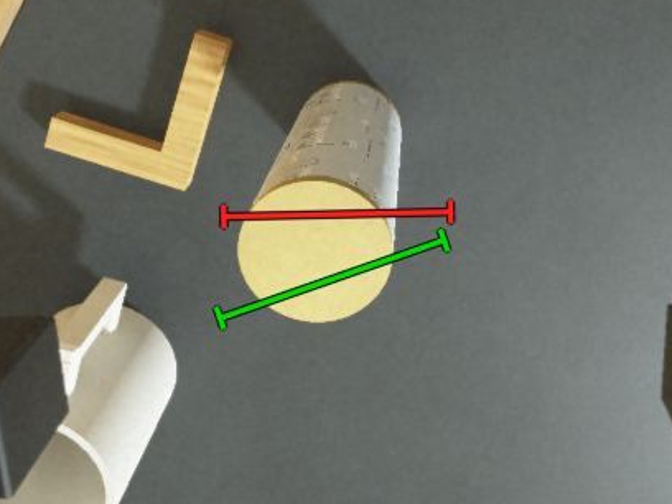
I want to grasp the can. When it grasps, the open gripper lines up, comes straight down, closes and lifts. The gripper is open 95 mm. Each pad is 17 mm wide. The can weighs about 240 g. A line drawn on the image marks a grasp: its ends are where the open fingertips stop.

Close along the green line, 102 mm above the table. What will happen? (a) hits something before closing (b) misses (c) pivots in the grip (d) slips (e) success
d
